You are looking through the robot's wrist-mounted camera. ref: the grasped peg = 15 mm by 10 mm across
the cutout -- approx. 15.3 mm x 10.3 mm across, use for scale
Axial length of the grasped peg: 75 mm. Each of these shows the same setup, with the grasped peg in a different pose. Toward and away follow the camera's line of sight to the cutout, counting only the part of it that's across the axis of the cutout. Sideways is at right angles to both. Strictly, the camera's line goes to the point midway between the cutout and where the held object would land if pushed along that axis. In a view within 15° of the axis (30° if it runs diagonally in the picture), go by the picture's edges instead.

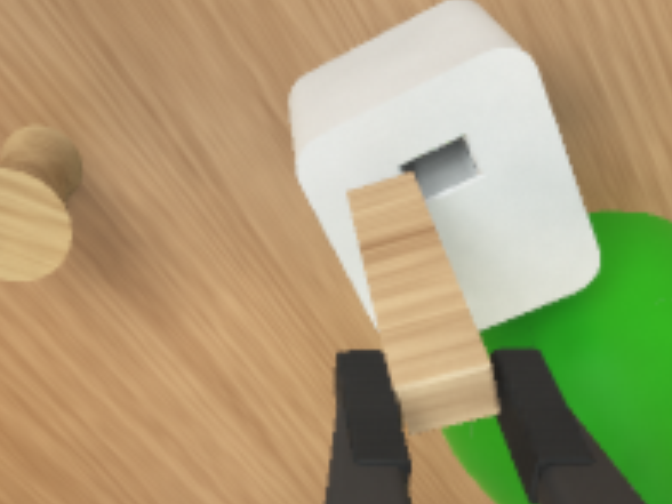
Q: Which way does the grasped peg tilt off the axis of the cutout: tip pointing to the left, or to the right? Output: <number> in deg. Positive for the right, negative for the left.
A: 0.0

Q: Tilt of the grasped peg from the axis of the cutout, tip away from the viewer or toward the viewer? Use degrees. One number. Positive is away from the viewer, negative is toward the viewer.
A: 0.0

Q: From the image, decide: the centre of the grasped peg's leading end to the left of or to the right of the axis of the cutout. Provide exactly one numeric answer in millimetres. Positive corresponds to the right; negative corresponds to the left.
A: -13.6

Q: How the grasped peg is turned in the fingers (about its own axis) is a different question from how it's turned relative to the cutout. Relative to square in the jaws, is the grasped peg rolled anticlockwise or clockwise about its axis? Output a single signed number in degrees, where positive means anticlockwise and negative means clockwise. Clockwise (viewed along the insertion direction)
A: +17.2
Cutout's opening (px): [440, 172]

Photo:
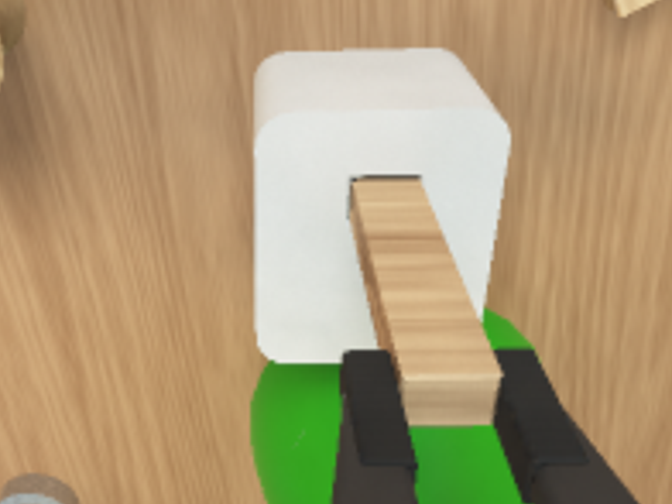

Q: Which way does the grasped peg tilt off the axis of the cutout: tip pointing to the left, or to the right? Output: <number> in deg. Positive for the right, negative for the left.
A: 0.0

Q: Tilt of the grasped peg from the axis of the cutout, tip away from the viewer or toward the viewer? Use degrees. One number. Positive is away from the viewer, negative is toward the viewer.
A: 0.0

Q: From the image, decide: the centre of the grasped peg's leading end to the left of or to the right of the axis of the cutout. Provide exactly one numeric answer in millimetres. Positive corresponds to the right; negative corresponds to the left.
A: 0.0

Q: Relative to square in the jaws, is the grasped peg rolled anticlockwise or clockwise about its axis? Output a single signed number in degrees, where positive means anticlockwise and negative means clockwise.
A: 0.0
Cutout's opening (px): [384, 199]

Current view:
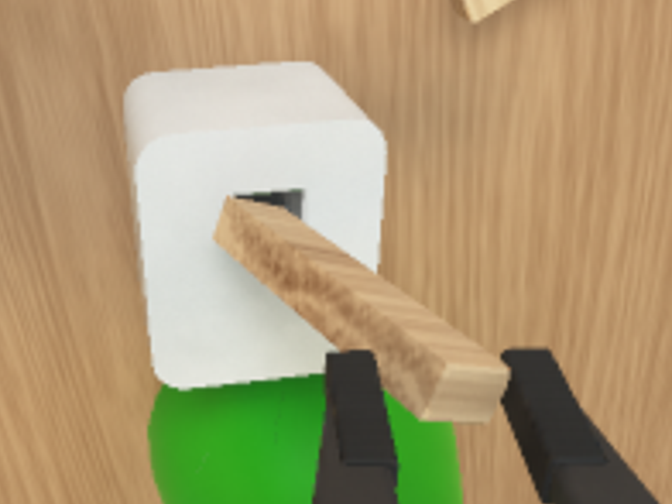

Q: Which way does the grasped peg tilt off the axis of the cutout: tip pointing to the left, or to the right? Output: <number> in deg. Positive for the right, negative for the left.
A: -16.2

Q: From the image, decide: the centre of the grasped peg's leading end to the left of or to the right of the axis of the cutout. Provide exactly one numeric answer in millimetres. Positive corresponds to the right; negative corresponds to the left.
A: -5.3

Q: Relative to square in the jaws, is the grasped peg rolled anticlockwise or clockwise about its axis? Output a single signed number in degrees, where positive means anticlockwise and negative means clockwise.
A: -22.4
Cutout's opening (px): [269, 215]

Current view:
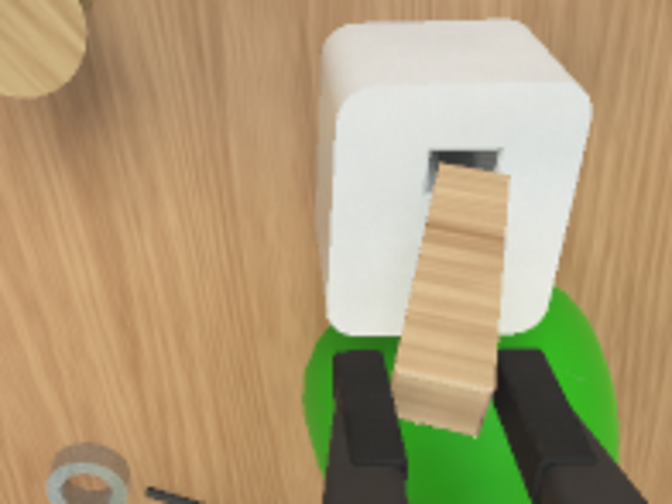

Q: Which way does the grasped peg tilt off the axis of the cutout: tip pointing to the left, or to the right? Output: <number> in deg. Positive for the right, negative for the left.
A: +13.7

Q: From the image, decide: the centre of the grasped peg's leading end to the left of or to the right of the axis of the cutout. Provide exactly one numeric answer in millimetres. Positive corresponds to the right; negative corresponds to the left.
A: 0.0

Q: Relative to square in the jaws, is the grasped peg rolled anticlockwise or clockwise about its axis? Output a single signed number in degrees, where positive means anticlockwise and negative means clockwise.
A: -5.0
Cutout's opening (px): [462, 173]

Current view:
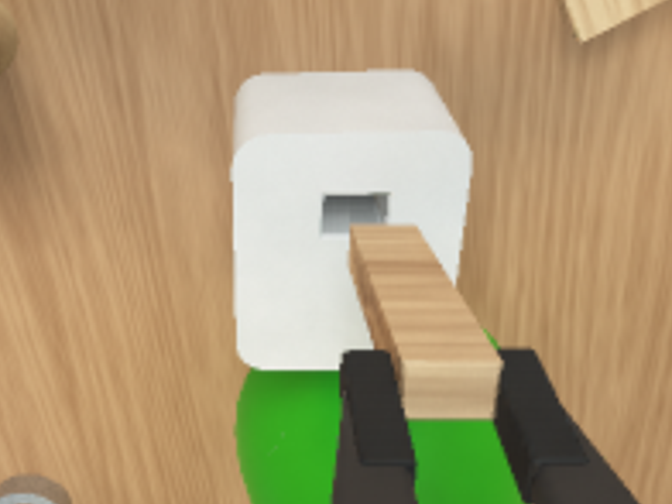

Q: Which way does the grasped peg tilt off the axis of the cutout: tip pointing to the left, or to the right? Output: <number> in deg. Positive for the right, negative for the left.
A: -2.7

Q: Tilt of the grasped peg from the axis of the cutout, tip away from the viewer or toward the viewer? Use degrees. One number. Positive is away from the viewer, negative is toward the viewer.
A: +9.3

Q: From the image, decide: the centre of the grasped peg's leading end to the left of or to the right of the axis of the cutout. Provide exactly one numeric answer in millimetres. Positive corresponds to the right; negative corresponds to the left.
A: +4.2

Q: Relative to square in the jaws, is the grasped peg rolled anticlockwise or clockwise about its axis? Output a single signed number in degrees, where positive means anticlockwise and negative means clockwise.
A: -1.0
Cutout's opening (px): [354, 216]

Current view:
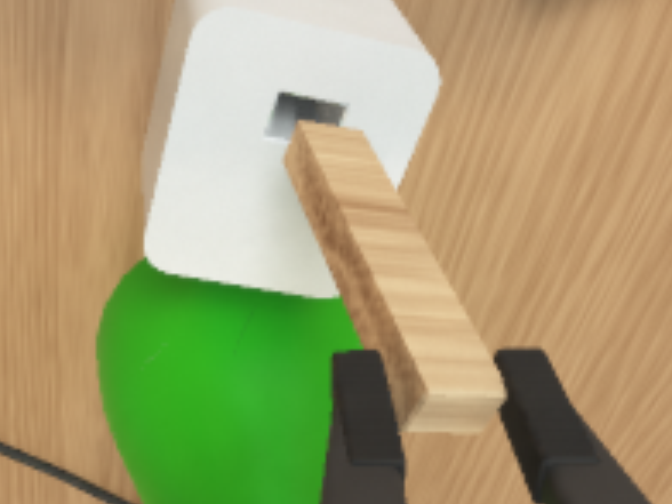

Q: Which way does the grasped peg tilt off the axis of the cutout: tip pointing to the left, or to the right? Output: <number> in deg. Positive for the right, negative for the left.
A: -4.2

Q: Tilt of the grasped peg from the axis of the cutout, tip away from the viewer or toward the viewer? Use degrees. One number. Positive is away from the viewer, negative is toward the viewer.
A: -9.6

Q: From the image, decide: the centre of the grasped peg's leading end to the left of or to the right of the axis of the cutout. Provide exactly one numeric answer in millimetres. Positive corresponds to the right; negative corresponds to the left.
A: +1.5

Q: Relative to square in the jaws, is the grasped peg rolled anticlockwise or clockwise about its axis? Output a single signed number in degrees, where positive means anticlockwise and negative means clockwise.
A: -18.7
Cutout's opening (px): [306, 122]
